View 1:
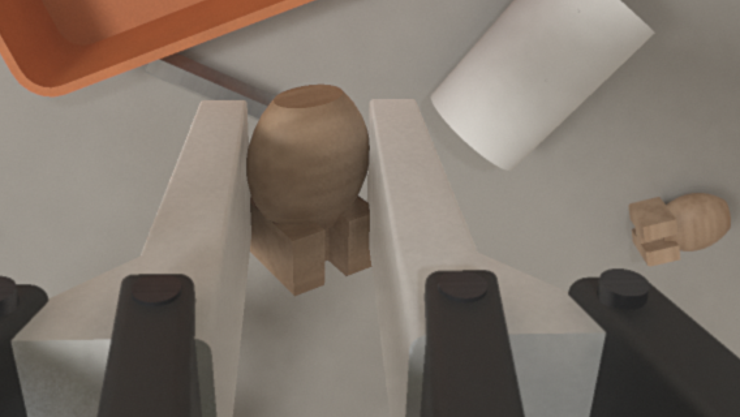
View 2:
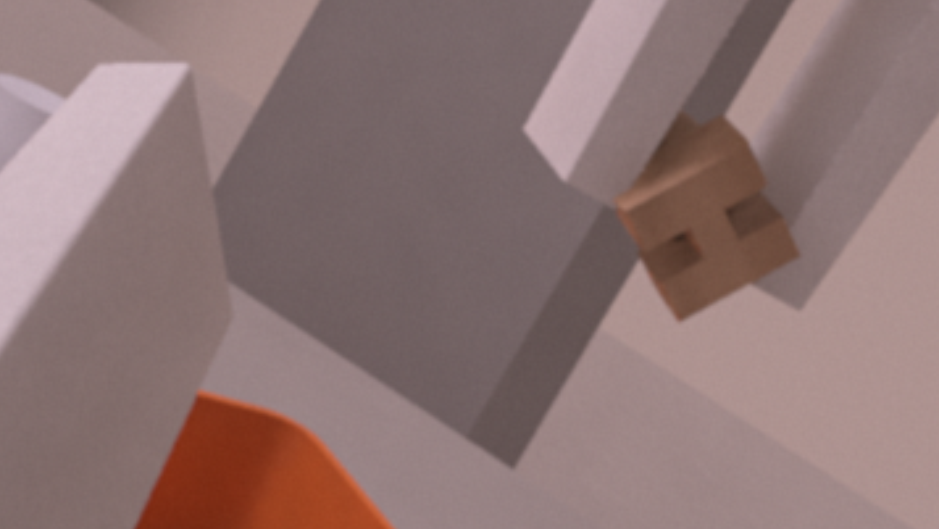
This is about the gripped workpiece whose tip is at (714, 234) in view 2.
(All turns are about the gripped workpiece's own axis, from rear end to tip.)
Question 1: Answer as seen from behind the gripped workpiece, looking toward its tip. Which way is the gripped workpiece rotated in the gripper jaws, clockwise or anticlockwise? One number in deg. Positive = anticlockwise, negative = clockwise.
32

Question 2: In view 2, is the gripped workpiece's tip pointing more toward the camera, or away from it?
toward

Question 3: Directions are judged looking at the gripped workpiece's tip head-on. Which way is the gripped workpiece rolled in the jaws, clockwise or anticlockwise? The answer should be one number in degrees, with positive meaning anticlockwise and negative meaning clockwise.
-32

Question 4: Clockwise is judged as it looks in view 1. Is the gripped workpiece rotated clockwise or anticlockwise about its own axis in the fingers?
anticlockwise
